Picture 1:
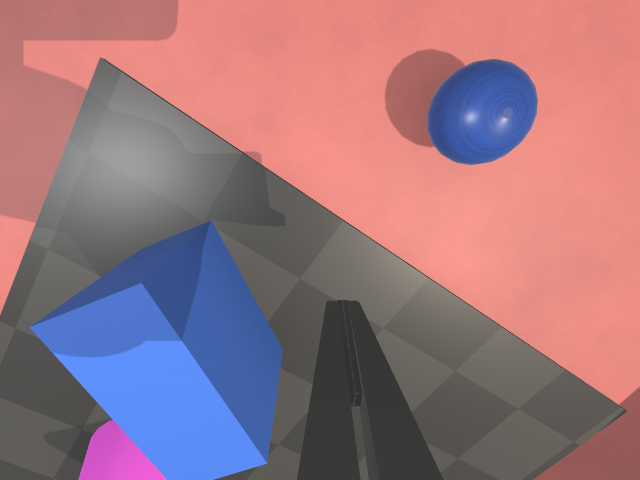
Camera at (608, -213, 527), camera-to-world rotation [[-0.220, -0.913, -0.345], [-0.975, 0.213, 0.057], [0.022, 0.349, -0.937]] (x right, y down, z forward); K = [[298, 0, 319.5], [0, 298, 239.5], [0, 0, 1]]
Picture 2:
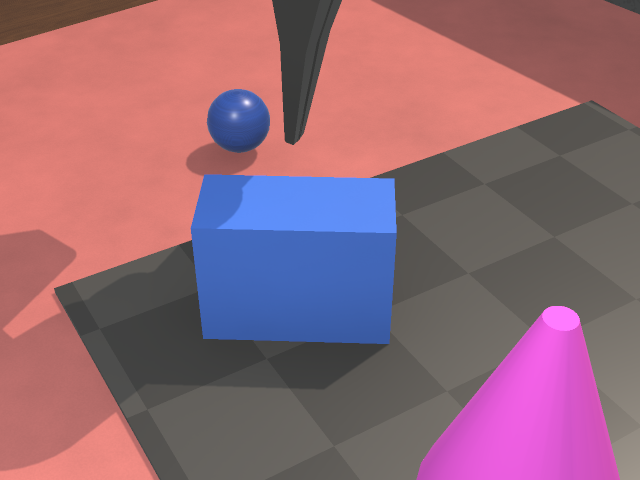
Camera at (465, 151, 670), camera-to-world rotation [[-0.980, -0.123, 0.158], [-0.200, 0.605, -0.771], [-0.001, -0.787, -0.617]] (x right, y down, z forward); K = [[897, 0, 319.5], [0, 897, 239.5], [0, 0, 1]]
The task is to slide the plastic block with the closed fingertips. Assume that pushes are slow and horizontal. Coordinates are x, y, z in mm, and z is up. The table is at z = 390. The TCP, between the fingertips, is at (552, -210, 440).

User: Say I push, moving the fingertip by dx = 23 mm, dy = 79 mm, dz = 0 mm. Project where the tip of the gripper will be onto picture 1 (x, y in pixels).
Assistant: (91, 293)

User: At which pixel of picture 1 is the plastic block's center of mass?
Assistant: (195, 341)

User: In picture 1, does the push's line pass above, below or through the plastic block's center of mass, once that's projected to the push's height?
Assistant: Above it

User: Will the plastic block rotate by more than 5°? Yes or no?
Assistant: Yes

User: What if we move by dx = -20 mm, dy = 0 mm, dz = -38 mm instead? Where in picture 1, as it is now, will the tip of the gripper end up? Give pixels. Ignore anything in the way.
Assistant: (342, 296)

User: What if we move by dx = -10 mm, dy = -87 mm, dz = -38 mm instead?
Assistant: (525, 238)
